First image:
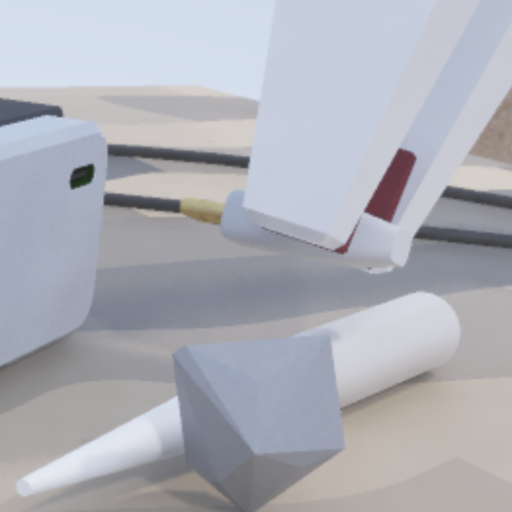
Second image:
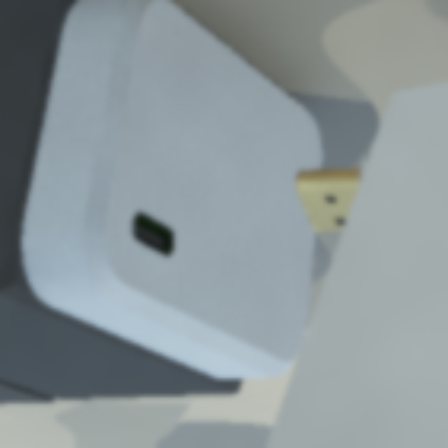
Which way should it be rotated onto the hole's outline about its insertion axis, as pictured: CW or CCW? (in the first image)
CCW
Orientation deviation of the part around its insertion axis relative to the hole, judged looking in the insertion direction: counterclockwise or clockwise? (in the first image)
clockwise
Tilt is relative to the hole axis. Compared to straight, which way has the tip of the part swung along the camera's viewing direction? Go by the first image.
Away from the camera
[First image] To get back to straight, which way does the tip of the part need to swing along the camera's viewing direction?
Toward the camera
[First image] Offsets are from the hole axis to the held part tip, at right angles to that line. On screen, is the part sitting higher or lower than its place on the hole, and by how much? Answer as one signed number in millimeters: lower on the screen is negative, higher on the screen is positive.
-2.1 mm
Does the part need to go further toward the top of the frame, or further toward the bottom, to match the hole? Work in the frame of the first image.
Further toward the top
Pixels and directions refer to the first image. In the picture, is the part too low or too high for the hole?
It's too low in the picture.
